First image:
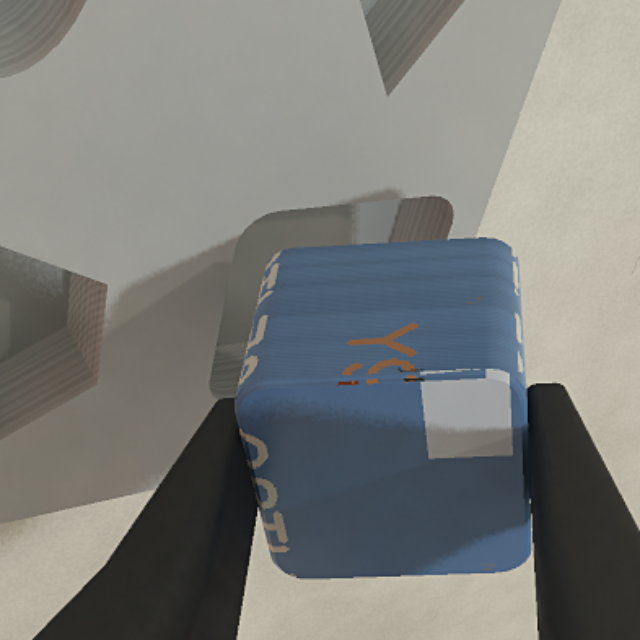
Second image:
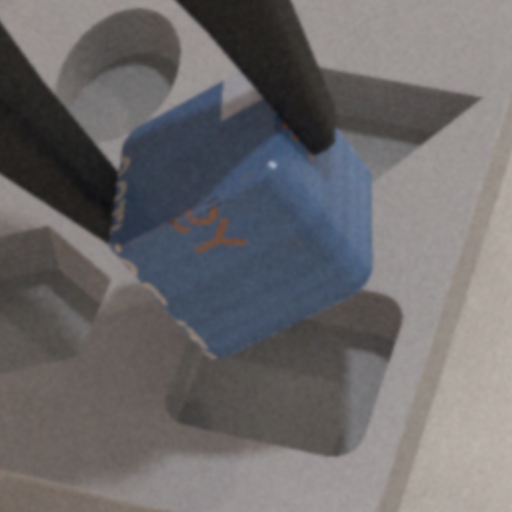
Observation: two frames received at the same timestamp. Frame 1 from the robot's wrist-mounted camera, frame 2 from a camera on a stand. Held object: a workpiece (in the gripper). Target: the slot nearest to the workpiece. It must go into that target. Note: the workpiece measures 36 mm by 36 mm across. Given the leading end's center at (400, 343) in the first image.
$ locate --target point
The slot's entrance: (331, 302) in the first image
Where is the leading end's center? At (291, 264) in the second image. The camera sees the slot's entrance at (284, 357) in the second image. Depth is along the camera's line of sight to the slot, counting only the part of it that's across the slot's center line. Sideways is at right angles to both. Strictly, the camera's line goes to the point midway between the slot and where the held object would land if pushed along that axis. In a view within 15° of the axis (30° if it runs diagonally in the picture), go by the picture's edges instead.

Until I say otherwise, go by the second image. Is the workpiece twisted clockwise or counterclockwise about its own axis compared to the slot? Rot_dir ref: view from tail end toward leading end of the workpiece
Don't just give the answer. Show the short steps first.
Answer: Across its leading end, its midline runs from (214, 302) to (370, 225)
Matched to the slot, that would run from (220, 280) to (366, 247)
So it's rolled about 19° counterclockwise
So: counterclockwise
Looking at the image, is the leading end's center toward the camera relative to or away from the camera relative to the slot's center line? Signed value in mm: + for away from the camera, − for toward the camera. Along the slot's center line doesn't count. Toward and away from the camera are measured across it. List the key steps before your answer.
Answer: The second image: leading end at (291, 264), slot at (284, 357)
The first image: leading end at (400, 343), slot at (331, 302)
Let g be the gap along the axis, d the offset away from the second image's camera, and s the offset to the right in the second image
s ≈ 2.7 mm
In the second image it looks 17.0 mm out along the axis: 0.58 g + 0.81 d = 17.0
In the first image it looks 10.9 mm out along the axis: 0.77 g - 0.61 d + 0.2 s = 10.9
Solving: g = 19.2 mm, d = 7.2 mm
So: +7.2
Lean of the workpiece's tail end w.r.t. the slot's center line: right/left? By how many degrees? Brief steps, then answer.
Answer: Leading end at (291, 264)
30 mm back along its center line: (198, 154)
If it were straight, that would be at (283, 158)
The difference has a component of 85.2 px left
At about 5.72 px/mm, that's 85.2 / 5.72 = 14.9 mm
Its tail end leans asin(14.9 / 30) = 30° that way, so its leading end points right
So: left, 30°
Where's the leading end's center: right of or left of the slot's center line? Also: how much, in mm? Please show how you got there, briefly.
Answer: Leading end at (291, 264), slot at (284, 357)
Gap along the axis ≈ 19.1 mm
Pushed straight in, it lands at (296, 326)
Its miss has a component of 14.4 px right
Scale that way ≈ 5.27 px/mm
Offset = 14.4 / 5.27 = 2.7 mm
So: right, 2.7 mm
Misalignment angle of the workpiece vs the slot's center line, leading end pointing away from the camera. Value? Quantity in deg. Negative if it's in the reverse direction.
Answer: -15
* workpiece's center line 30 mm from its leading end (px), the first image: (390, 481)
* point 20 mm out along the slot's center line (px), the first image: (390, 384)
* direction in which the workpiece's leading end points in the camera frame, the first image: [0.03, -0.67, 0.74]
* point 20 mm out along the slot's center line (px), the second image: (279, 293)
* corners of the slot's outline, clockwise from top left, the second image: (218, 259), (410, 299), (355, 463), (155, 418)
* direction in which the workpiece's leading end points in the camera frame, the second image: [0.56, 0.63, 0.54]
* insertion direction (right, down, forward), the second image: [0.06, 0.58, 0.81]
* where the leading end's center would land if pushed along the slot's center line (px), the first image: (342, 264)
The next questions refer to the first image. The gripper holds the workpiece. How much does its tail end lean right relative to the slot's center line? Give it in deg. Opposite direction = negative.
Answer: -23
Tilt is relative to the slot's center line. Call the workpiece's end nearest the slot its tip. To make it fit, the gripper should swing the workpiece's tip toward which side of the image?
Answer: Left
